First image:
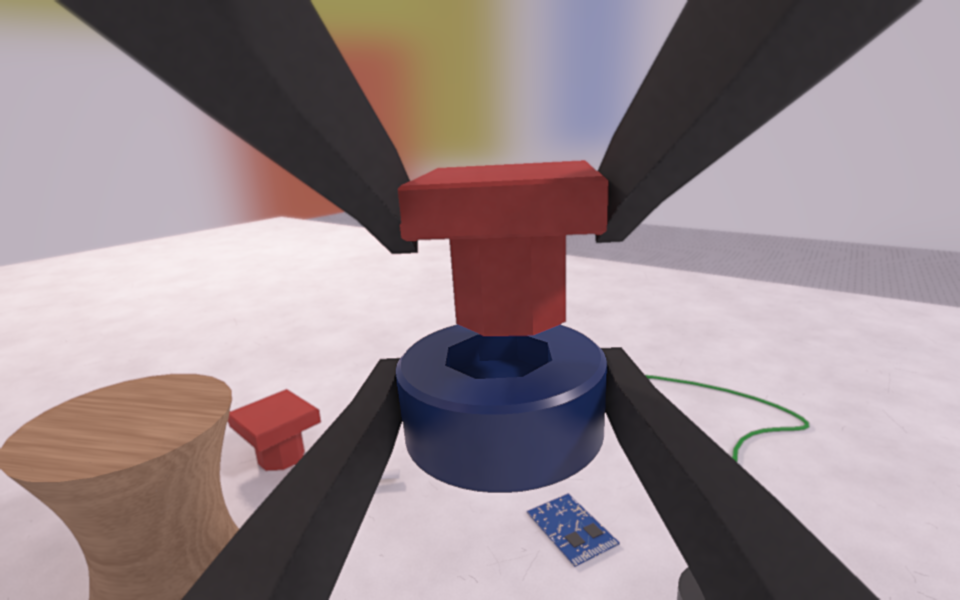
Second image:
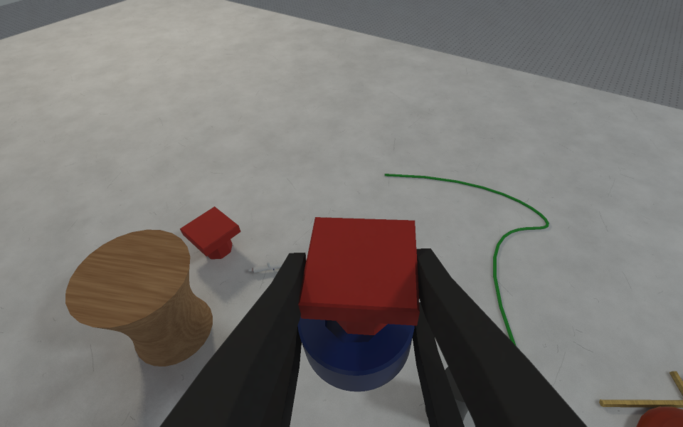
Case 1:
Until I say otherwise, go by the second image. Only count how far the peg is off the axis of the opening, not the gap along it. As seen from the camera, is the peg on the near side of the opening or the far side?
near
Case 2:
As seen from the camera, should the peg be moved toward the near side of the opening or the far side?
far
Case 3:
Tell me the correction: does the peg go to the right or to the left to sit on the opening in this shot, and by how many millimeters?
To the left, 5 millimeters
